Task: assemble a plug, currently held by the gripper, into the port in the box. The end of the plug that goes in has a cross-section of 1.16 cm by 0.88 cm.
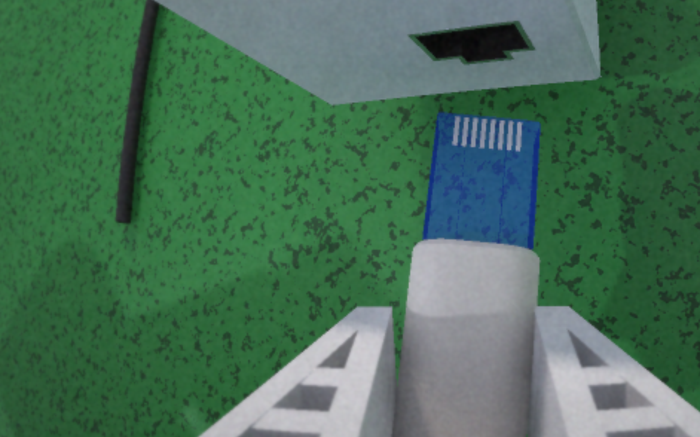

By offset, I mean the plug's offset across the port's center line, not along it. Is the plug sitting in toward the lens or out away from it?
out

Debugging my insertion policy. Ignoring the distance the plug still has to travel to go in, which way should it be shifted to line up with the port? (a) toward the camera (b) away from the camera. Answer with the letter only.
a

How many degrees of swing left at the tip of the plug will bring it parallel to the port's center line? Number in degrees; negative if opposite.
4

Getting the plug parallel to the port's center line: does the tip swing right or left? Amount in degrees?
left, 4°

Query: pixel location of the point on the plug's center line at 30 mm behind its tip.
[463, 390]

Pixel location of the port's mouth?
[473, 41]

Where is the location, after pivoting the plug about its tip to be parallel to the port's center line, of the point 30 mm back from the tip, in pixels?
[482, 388]

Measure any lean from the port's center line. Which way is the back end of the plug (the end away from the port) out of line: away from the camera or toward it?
Toward it

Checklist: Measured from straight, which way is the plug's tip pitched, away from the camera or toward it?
The tip is pitched 8° away from the camera.

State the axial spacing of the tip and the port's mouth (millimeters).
9.6 mm

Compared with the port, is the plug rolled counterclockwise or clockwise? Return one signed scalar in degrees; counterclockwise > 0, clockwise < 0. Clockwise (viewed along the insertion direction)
-20

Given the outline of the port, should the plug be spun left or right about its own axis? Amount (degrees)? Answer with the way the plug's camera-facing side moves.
left, 20°

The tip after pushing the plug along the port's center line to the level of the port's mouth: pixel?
[488, 52]

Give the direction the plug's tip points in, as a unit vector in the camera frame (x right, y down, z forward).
[0.10, -0.93, 0.35]

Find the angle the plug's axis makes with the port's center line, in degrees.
9°
